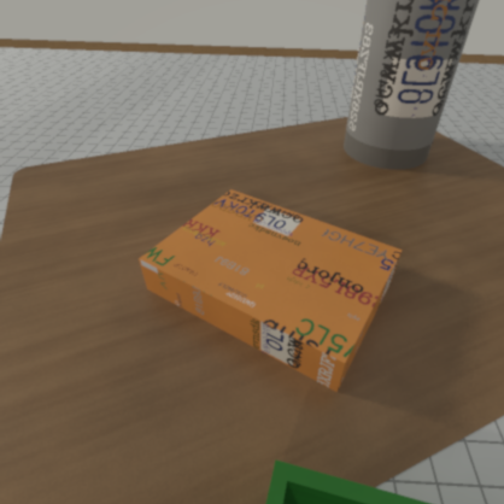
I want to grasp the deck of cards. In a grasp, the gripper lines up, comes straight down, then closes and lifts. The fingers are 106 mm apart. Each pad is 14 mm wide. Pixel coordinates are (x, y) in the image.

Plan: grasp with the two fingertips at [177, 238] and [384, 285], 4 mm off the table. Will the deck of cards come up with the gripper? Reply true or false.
false
